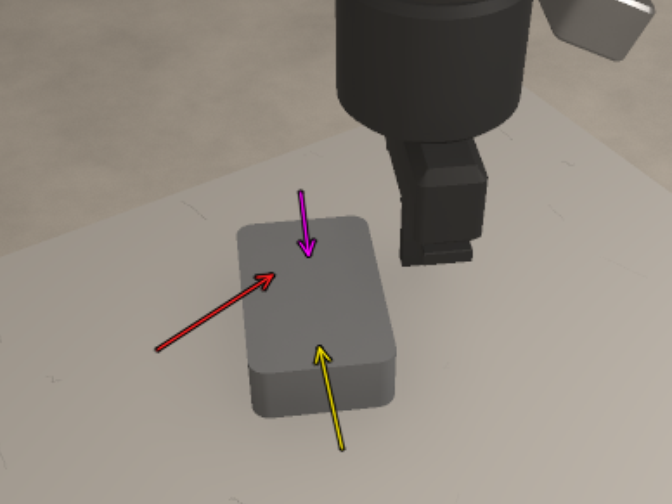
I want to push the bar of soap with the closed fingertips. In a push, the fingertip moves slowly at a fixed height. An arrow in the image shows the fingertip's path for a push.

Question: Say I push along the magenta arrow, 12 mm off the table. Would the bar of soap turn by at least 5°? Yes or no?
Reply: No
